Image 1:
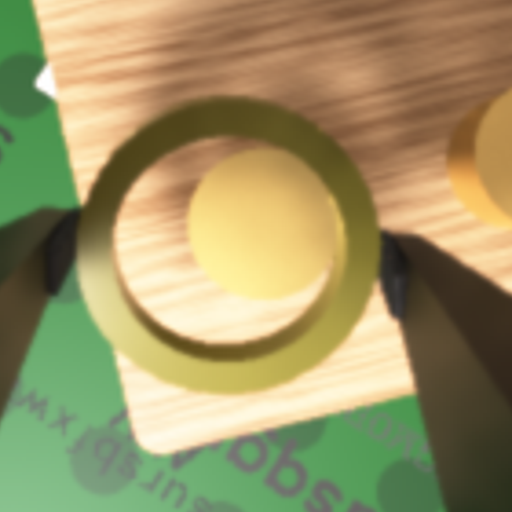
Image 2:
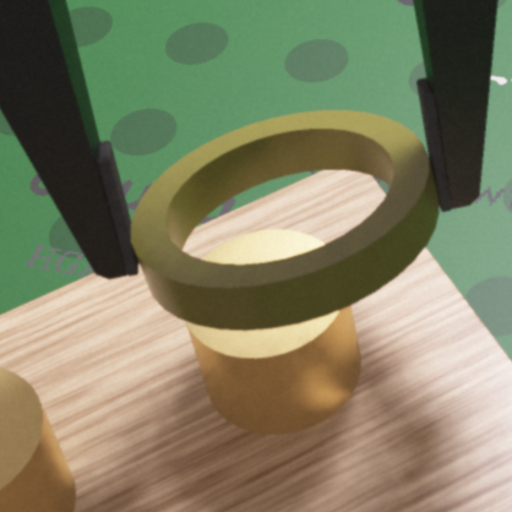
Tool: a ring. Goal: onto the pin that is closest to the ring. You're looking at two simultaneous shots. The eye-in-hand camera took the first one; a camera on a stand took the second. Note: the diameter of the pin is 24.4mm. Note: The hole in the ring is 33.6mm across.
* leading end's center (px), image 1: [226, 238]
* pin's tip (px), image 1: [264, 224]
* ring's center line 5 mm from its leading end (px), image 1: [228, 247]
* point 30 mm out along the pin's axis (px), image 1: [272, 224]
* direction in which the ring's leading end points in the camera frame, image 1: [-0.04, -0.19, 0.98]
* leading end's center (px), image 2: [292, 235]
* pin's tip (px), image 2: [264, 291]
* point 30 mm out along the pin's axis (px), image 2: [228, 149]
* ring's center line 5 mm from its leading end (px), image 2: [284, 207]
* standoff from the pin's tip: 0.8 cm
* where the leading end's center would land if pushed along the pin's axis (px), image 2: [300, 270]
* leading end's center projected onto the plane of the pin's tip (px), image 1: [226, 237]
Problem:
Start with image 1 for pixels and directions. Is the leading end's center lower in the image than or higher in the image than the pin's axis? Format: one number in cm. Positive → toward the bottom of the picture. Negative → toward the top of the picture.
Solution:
0.2
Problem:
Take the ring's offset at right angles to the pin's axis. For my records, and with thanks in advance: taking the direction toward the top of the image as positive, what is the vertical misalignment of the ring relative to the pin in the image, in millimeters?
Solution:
-2 mm
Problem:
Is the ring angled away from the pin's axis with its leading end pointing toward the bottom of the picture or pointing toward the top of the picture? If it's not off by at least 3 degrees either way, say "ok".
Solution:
up
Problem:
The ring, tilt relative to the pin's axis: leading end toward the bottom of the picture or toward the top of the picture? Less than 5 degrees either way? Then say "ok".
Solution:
up
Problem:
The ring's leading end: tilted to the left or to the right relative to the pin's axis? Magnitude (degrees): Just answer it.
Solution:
left, 3 degrees
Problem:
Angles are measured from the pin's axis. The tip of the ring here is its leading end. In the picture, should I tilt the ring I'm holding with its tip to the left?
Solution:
No
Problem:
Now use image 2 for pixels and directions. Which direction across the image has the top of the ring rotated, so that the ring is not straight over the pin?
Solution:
Left
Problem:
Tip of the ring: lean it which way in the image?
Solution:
Left
